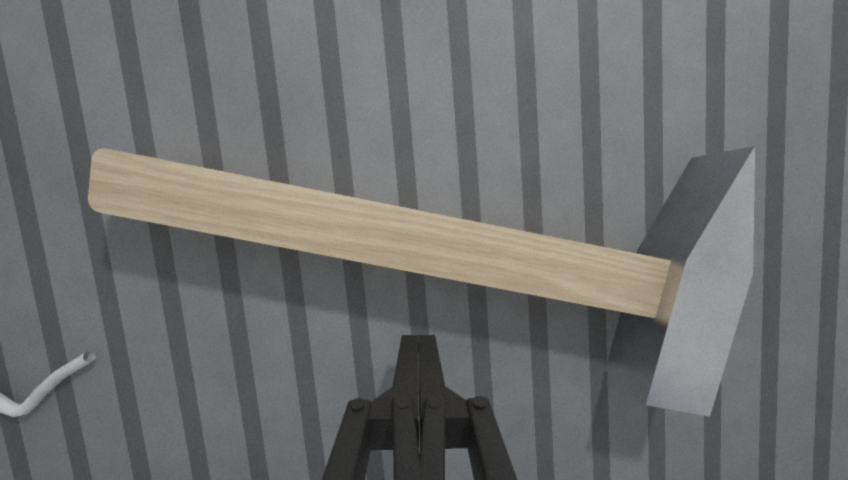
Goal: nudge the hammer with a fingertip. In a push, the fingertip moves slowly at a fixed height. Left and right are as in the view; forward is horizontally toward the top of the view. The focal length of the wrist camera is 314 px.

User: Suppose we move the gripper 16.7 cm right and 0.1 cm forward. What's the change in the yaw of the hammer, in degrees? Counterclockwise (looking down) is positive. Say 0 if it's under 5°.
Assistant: 58
